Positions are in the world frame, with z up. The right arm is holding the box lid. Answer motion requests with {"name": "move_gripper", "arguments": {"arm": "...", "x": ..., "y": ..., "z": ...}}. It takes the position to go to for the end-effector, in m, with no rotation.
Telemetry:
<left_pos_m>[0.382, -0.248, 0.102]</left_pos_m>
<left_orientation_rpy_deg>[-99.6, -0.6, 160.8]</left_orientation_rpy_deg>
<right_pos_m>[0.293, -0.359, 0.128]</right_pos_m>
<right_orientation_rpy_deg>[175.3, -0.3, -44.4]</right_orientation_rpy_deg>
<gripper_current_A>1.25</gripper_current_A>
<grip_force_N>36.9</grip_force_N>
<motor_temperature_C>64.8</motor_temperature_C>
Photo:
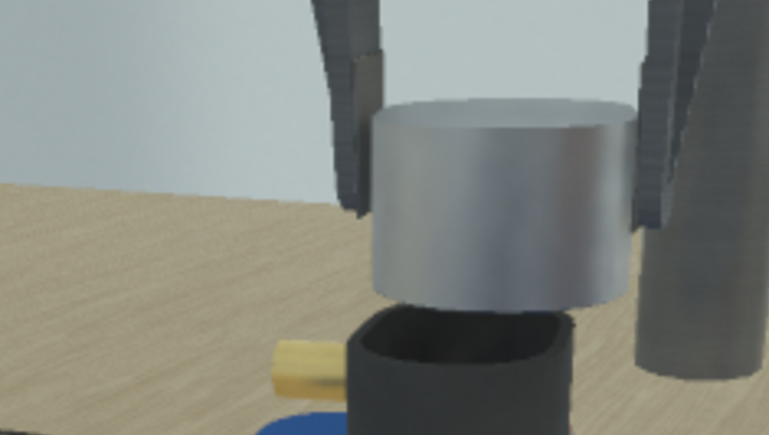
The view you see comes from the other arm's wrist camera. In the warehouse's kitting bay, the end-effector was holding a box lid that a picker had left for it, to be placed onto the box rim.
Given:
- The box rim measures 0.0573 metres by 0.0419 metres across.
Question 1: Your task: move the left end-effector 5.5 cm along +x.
{"name": "move_gripper", "arguments": {"arm": "left", "x": 0.437, "y": -0.248, "z": 0.102}}
